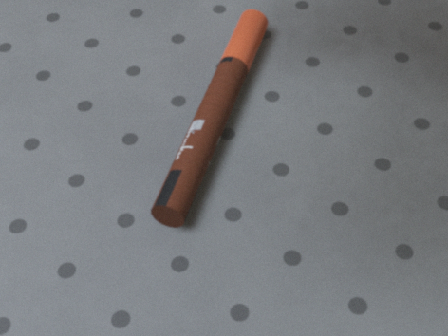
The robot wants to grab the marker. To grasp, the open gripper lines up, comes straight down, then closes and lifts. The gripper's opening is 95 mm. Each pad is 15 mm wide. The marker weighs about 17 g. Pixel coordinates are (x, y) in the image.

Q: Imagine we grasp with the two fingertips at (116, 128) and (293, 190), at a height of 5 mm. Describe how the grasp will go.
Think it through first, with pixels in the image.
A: Way in: clear.
The fingers overlap it by 11 mm from their tips.
Width at the pads: 17 mm
Once gripped, the pads press on it head-on.
Weight: about 17 g
Center of mass: (216, 106), 32 mm horizontally from the middle of where it's gripped
The pads can hold that.
Answer: It's held firmly, and lifts cleanly.
